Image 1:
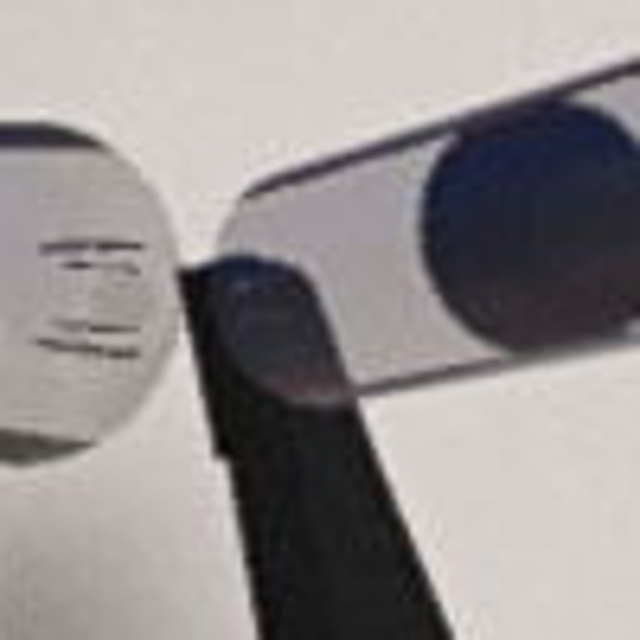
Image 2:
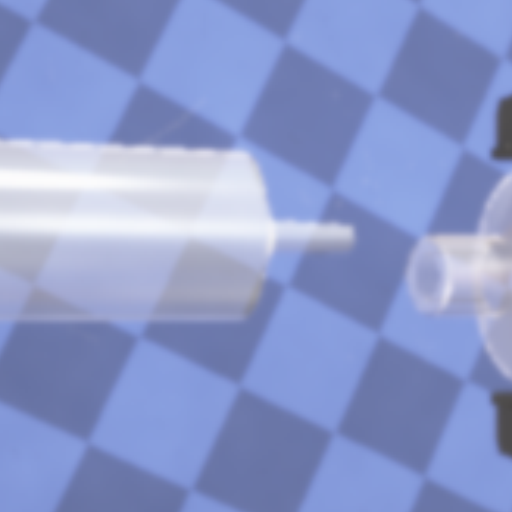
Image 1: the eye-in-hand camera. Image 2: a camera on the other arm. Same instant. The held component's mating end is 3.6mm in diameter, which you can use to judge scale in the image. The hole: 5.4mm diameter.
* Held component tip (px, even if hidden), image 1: (242, 304)
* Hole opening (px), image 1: (124, 299)
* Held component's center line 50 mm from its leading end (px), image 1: (608, 213)
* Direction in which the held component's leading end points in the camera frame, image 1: [-0.58, 0.15, 0.80]
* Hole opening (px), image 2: (427, 276)
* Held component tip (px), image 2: (349, 239)
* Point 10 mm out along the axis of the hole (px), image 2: (352, 276)
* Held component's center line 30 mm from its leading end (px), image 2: (73, 232)
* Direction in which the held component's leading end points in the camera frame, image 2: [0.90, 0.01, 0.43]
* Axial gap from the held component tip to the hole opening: 11.1 mm
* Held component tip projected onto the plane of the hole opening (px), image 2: (433, 240)
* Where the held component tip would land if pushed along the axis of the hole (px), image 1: (173, 299)
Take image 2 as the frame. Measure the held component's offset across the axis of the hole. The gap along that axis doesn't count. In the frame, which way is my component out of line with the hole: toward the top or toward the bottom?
top
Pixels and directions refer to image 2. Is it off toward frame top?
Yes
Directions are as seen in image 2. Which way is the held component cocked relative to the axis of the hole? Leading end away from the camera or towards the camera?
Towards
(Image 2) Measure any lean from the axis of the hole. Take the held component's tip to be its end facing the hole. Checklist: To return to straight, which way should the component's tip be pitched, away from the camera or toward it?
The tip should be pitched 9° away from the camera.
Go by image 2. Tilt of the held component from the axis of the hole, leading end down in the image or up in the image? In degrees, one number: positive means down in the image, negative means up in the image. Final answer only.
1
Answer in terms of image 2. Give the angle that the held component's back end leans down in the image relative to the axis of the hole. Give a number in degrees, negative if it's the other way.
-1
